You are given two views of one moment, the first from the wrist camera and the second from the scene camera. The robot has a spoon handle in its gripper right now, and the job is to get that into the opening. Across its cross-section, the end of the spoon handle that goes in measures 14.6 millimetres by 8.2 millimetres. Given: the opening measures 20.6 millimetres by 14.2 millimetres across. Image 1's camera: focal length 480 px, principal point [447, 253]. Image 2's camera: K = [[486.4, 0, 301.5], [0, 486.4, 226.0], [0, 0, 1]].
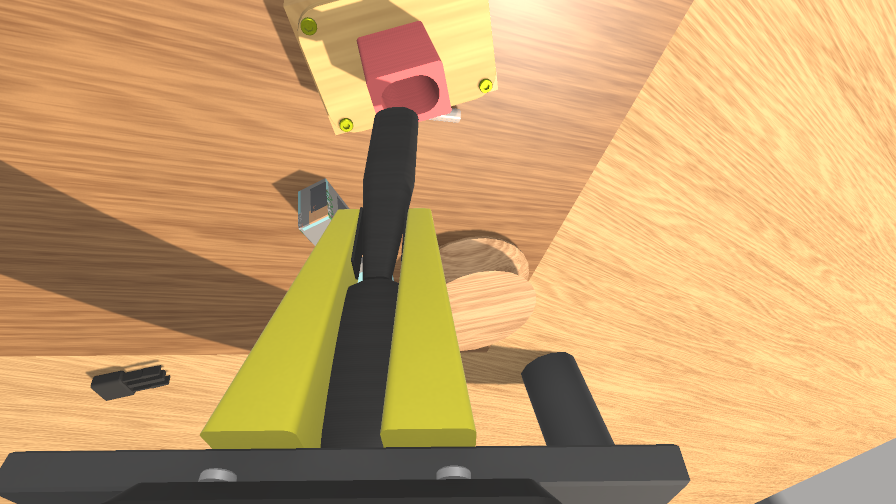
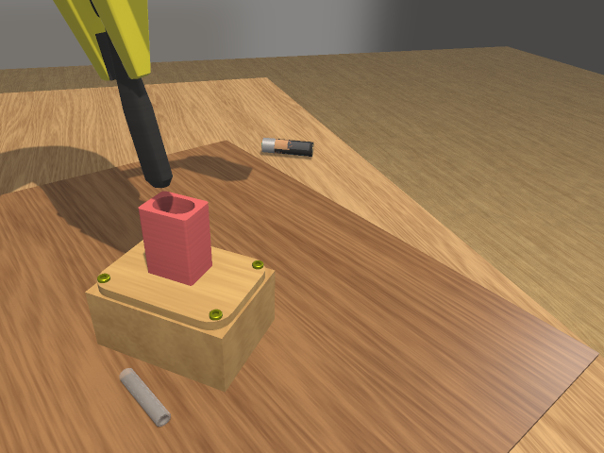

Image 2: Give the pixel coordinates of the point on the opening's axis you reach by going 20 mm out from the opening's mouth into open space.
[169, 165]
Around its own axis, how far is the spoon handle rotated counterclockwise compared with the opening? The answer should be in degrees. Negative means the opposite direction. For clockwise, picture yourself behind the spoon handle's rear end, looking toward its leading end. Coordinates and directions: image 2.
-7.1
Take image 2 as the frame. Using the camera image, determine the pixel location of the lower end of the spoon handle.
[161, 185]
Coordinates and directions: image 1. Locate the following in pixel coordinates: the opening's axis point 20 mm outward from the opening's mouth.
[421, 127]
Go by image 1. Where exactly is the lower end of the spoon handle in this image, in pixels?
[397, 113]
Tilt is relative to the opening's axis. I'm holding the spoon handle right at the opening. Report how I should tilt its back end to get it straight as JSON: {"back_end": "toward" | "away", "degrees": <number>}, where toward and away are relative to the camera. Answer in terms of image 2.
{"back_end": "toward", "degrees": 8.0}
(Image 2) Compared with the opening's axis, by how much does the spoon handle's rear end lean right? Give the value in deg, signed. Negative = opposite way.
-9.4
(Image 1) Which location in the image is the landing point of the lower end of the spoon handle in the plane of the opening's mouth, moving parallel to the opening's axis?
[393, 101]
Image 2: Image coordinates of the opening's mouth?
[173, 204]
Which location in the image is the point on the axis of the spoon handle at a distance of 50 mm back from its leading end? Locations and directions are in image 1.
[384, 215]
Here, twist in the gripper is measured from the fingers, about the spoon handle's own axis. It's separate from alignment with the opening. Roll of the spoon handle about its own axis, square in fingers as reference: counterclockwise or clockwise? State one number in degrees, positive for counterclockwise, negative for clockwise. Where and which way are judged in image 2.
2.3
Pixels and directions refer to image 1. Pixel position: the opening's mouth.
[410, 97]
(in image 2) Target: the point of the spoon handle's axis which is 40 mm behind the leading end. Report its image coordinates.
[135, 100]
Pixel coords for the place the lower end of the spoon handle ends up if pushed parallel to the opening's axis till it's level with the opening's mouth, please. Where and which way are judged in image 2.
[163, 201]
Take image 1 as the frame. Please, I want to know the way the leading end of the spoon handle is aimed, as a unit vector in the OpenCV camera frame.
[-0.01, -0.73, 0.68]
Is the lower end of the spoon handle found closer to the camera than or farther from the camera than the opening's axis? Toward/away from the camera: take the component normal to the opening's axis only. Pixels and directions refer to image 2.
Farther
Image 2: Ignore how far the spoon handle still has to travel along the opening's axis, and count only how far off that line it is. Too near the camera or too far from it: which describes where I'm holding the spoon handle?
Too far from it.
